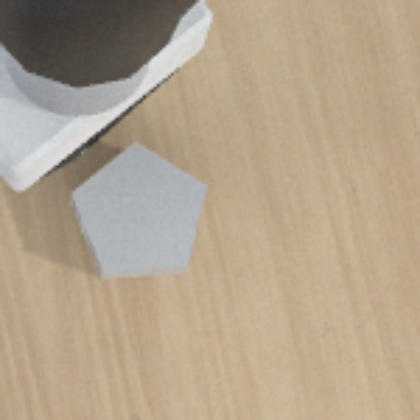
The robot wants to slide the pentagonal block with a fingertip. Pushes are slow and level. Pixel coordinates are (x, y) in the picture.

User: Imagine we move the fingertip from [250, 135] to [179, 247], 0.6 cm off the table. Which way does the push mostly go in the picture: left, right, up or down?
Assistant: down

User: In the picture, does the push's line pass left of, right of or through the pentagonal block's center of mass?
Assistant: Right of it

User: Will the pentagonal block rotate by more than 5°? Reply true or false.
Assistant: true
